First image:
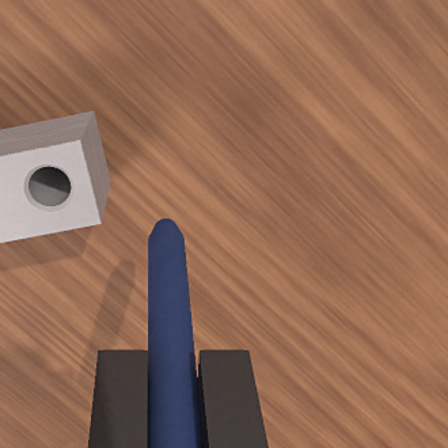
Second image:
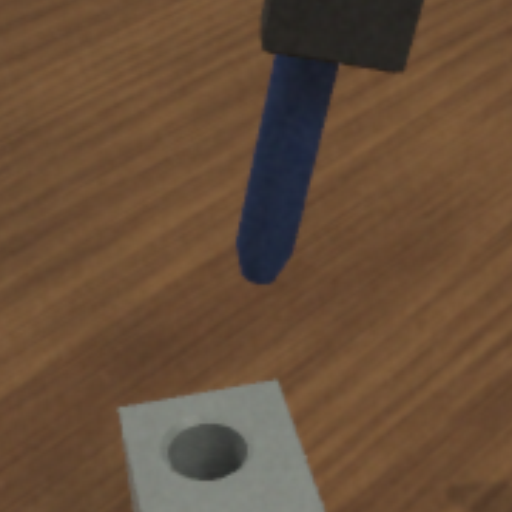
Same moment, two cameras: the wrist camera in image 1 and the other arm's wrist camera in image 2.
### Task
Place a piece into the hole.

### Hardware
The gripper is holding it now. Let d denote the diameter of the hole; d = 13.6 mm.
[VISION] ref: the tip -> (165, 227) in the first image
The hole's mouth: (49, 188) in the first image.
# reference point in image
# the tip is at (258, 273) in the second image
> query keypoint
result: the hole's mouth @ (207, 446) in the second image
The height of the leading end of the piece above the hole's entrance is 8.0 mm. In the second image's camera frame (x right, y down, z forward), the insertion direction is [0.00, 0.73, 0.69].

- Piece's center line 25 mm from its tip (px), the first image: (168, 285)
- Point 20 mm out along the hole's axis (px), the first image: (35, 214)
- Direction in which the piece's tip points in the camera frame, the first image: [0.00, -0.44, 0.90]
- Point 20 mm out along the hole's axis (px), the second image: (200, 357)
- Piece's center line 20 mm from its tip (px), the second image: (278, 185)
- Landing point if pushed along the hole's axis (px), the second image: (259, 306)
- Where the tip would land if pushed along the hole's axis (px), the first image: (165, 216)
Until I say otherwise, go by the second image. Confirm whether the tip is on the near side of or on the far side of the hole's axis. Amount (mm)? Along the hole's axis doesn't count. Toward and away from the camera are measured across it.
Far side, 36.5 mm
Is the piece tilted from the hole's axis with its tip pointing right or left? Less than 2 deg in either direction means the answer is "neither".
Left
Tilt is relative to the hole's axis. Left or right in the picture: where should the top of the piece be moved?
Left
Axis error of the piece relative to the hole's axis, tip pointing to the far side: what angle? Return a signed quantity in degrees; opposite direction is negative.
0.0
